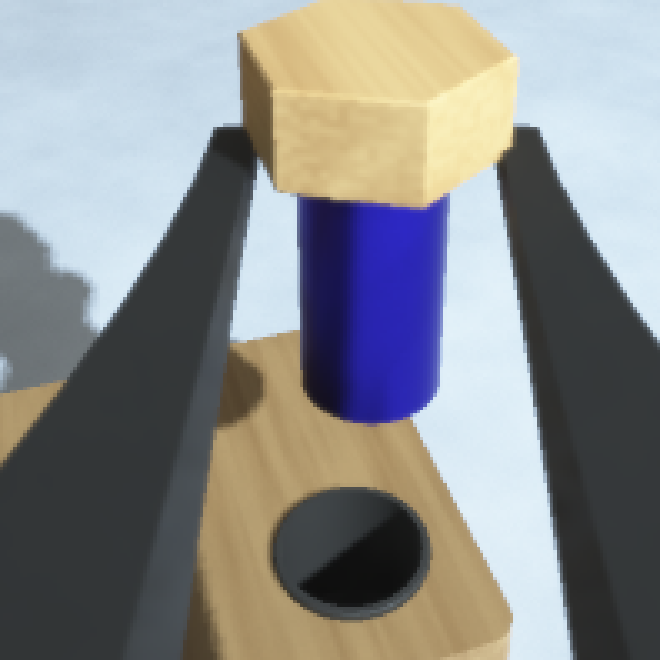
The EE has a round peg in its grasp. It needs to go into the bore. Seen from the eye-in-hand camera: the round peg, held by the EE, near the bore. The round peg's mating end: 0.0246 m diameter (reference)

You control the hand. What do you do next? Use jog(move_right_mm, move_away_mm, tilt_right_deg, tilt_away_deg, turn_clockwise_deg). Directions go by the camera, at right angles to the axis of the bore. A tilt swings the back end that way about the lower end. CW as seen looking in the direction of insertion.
jog(-3.5, -5.1, -1, -1, 0)
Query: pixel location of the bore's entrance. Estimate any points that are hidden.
(352, 545)
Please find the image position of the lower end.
(370, 375)
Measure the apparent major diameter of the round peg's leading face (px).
139 px
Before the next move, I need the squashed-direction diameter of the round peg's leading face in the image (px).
93 px
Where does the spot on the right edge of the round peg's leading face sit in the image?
(439, 375)
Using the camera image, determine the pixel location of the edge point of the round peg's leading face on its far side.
(369, 331)
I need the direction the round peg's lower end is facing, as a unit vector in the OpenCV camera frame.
[-0.01, 0.87, 0.49]
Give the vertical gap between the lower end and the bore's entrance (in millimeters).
38.0 mm
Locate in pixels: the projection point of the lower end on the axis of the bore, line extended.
(350, 395)
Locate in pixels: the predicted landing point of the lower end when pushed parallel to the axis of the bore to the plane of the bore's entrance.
(370, 524)
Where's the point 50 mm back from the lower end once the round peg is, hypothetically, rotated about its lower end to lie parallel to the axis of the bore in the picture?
(370, 126)
